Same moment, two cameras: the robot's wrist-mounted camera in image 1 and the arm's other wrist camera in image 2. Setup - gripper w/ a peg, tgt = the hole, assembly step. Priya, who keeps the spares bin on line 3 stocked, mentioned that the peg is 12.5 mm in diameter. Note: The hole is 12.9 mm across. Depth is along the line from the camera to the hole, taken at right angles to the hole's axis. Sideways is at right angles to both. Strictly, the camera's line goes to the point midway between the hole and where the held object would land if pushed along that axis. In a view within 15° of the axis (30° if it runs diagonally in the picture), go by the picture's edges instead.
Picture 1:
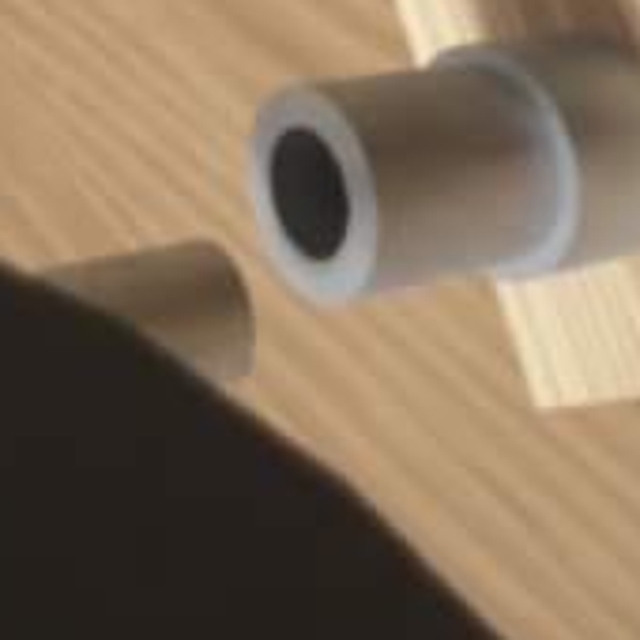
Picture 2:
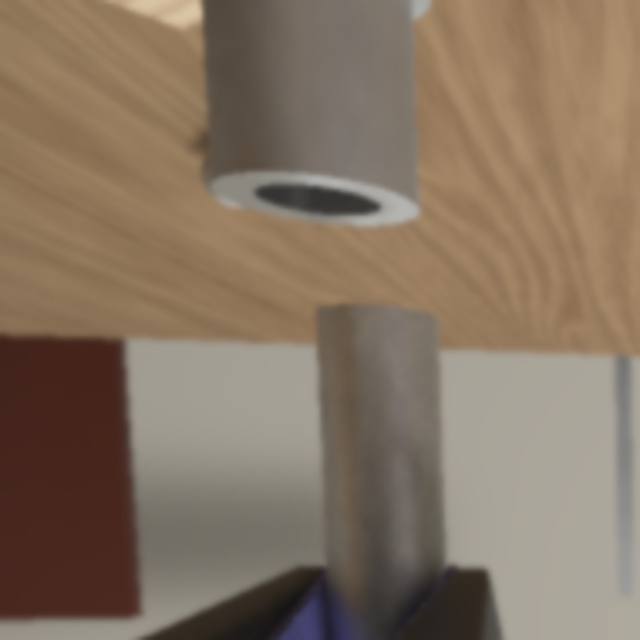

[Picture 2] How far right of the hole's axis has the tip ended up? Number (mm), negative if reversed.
5.5
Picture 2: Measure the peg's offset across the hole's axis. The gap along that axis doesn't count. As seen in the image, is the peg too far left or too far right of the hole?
Too far right
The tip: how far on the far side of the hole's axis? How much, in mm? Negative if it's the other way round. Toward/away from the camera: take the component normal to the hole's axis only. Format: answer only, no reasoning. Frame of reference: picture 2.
-6.5
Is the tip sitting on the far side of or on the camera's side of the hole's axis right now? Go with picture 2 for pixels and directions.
Camera's side
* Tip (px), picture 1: [215, 310]
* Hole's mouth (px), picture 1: [307, 192]
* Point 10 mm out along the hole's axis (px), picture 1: [222, 207]
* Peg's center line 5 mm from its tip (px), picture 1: [168, 320]
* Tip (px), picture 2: [378, 314]
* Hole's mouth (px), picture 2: [319, 200]
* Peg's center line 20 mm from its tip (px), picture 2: [385, 497]
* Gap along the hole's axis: 12.9 mm
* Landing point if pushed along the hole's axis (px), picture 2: [373, 192]
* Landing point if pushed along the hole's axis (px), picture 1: [329, 284]
